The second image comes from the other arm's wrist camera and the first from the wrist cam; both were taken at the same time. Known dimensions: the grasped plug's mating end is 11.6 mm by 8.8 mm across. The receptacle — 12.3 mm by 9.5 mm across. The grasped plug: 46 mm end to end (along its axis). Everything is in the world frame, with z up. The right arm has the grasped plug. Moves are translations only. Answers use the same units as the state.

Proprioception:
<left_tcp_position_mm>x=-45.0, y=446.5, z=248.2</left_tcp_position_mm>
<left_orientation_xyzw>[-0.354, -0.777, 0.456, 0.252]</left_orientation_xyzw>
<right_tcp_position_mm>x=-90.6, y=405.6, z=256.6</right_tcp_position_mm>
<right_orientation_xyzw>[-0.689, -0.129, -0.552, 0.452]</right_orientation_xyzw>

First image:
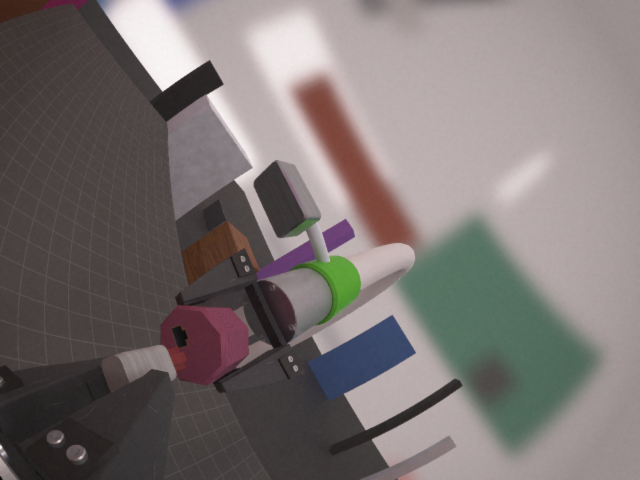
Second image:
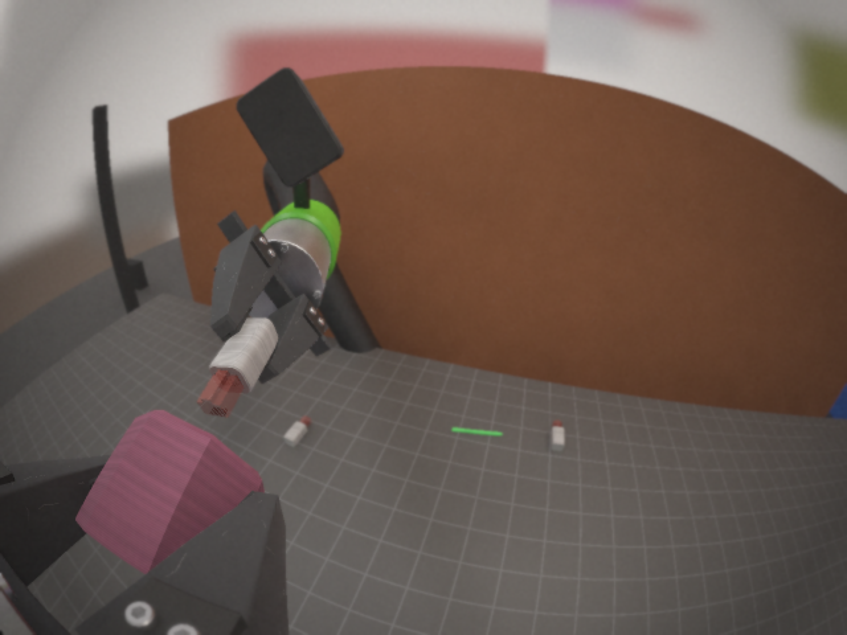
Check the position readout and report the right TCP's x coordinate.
-90.6
